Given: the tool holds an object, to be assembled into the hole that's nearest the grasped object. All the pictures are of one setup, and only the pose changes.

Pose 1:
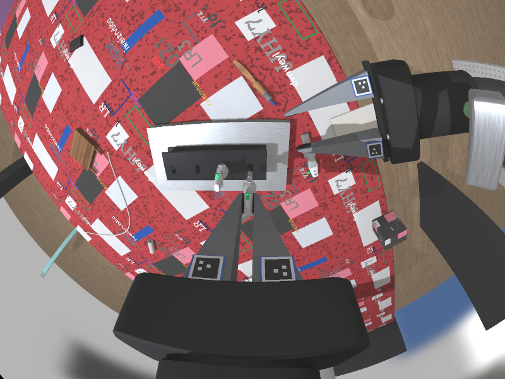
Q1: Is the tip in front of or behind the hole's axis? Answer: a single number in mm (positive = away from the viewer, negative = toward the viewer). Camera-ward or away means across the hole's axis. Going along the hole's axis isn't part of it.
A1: 0.0
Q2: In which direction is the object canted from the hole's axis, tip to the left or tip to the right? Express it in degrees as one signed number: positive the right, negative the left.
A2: 0
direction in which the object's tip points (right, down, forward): [0.00, -0.50, 0.87]
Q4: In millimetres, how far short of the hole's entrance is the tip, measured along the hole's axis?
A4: Unclear at this size: about 9 to 32 mm. A closer look would help.

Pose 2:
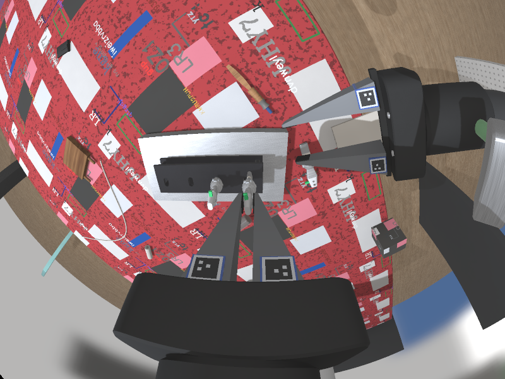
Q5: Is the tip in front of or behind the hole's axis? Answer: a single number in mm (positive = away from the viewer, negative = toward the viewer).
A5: -8.3
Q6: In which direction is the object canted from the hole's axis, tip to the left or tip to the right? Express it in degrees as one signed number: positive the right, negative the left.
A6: 0
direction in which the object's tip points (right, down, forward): [0.00, -0.50, 0.87]
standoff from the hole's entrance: 0.6 mm

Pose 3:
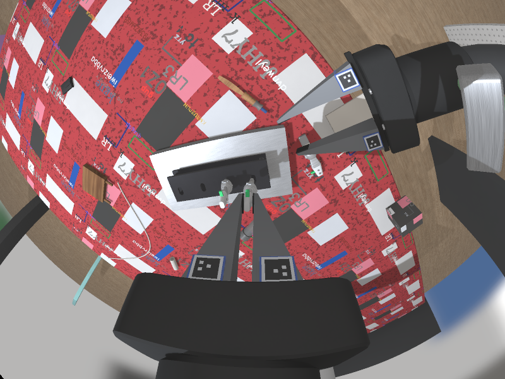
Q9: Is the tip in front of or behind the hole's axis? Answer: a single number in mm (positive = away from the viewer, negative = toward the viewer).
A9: -4.7
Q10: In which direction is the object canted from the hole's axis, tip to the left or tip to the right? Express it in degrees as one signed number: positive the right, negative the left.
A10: 3
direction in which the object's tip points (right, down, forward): [0.04, -0.33, 0.94]
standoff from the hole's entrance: 15.7 mm
